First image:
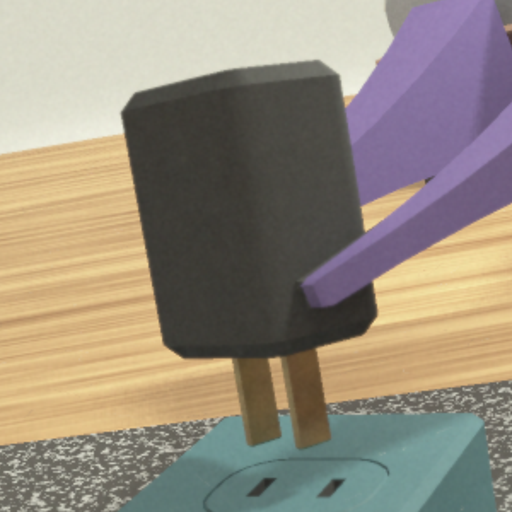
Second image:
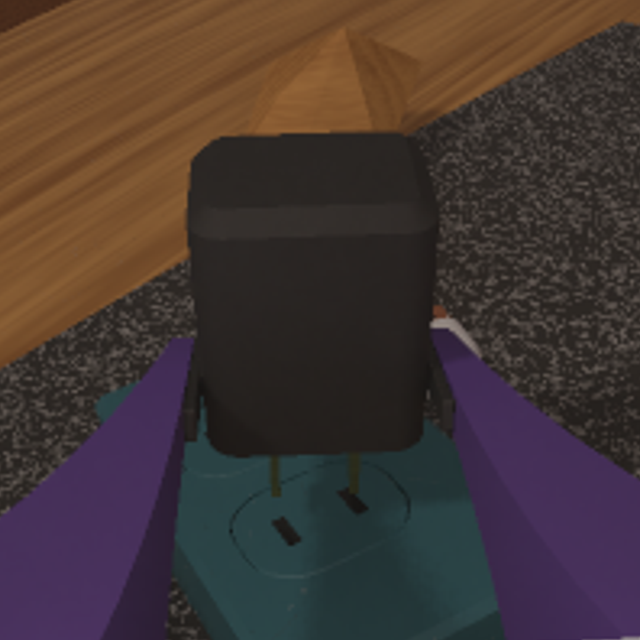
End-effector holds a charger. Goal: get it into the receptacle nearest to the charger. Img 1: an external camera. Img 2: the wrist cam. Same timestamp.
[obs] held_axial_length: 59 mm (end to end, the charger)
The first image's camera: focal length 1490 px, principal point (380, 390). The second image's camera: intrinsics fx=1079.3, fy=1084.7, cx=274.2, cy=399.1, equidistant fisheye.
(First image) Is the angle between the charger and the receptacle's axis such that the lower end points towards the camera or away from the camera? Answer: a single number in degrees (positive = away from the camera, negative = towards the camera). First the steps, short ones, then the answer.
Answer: If it were straight, the charger would be seen about 70° from end-on
It's seen about 79° from end-on
Its top leans 79 - 70 = 9° away from the camera, so its lower end points towards the camera
Answer: -9
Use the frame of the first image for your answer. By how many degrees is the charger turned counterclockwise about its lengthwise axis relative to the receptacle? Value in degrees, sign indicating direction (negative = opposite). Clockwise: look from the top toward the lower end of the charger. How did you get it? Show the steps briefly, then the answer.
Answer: Across its lower end, its midline runs from (274, 448) to (303, 439)
Matched to the receptacle, that would run from (280, 448) to (297, 439)
So it's rolled about 25° clockwise
Answer: -25
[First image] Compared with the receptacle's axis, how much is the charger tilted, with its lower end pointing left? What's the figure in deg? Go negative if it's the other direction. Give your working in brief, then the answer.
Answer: Lower end at (289, 444)
50 mm back along its center line: (235, 134)
If it were straight, that would be at (232, 139)
The difference has a component of 4.0 px right
At about 6.51 px/mm, that's 4.0 / 6.51 = 0.6 mm
Its top leans asin(0.6 / 50) = 1° that way, so its lower end points left
Answer: 1
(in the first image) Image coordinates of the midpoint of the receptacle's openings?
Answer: (296, 487)
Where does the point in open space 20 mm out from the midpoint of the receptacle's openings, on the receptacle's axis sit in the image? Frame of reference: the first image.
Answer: (274, 372)
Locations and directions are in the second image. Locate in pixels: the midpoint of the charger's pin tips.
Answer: (314, 483)
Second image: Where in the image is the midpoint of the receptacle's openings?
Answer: (320, 515)
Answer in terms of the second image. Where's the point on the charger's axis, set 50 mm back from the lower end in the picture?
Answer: (311, 225)
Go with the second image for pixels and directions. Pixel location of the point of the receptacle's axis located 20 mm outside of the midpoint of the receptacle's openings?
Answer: (302, 422)
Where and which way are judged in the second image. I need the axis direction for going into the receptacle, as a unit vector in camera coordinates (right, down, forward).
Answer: [0.16, 0.80, 0.58]
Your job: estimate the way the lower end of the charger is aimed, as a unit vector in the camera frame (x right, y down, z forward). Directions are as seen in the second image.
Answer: [0.03, 0.74, 0.68]
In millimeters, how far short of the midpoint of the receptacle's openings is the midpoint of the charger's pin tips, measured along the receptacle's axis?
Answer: 7.6 mm
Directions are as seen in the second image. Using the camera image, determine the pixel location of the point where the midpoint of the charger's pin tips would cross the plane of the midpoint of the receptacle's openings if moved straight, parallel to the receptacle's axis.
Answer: (320, 517)
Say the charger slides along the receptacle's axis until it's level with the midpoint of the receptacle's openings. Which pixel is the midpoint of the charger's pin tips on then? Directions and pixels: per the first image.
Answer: (297, 486)
